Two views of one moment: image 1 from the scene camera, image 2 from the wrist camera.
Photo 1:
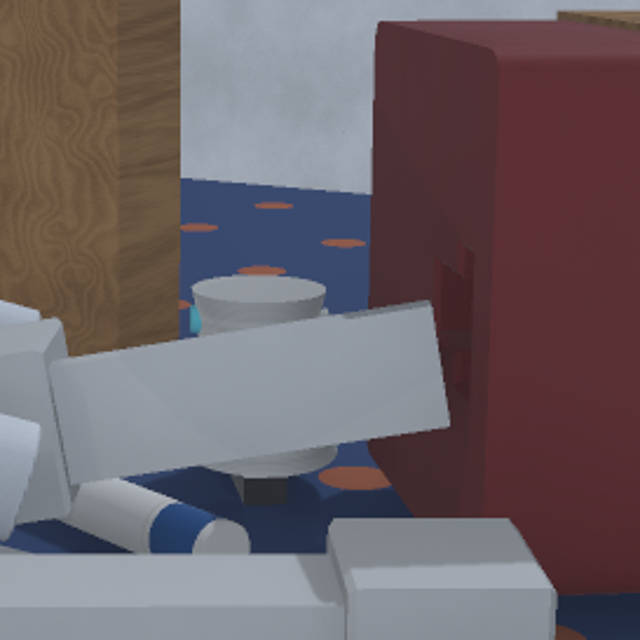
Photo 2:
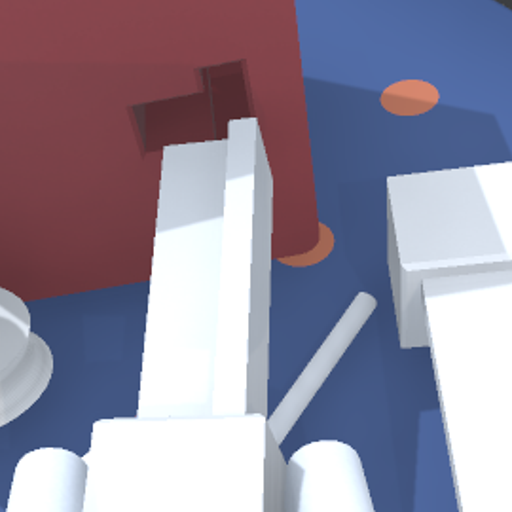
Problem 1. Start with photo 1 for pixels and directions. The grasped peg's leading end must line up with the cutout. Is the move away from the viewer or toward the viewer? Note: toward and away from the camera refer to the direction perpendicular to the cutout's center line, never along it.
Away
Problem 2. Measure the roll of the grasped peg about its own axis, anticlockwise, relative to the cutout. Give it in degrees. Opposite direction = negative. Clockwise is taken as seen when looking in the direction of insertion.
+2.9
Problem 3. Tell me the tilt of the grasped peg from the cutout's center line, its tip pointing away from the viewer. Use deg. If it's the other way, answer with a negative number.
-11.0
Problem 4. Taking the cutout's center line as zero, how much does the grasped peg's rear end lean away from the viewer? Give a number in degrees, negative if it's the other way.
+11.0
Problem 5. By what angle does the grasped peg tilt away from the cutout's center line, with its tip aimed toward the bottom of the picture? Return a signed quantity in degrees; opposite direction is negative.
-7.9
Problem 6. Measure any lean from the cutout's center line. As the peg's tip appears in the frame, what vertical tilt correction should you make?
Tip tilted down
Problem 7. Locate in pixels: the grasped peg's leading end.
(435, 353)
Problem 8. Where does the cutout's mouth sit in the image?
(452, 310)
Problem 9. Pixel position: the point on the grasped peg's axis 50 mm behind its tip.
(120, 403)
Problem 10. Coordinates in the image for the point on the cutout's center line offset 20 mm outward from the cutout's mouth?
(326, 313)
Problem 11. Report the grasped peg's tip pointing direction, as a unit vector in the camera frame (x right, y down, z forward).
[0.98, -0.16, -0.10]
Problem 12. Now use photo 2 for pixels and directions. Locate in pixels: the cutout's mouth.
(194, 123)
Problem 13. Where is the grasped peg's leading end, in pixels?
(216, 155)
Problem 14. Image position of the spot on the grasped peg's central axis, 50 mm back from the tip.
(201, 394)
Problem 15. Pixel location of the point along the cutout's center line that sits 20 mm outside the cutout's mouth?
(200, 194)
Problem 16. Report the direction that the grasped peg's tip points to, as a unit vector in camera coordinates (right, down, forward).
[0.05, -0.89, 0.45]
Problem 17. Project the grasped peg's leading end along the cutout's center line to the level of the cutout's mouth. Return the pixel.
(215, 144)
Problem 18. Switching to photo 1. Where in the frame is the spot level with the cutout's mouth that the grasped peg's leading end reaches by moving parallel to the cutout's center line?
(455, 353)
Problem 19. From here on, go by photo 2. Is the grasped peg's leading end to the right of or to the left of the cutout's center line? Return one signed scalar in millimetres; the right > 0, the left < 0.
+3.7
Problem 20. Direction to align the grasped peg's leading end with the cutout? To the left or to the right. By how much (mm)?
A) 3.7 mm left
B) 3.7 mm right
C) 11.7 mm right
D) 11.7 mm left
A
